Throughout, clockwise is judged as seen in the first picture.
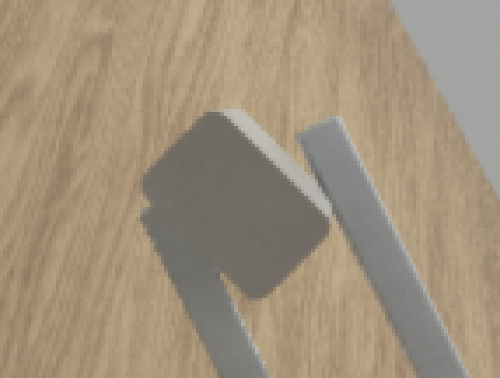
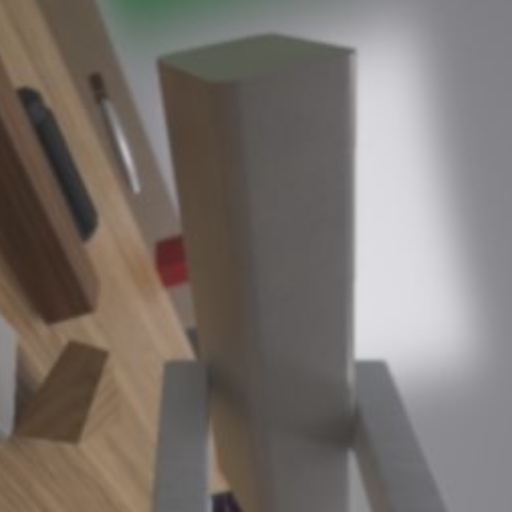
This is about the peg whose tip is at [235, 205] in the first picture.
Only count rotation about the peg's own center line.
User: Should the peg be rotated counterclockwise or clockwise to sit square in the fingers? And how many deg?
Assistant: clockwise, 18.9°
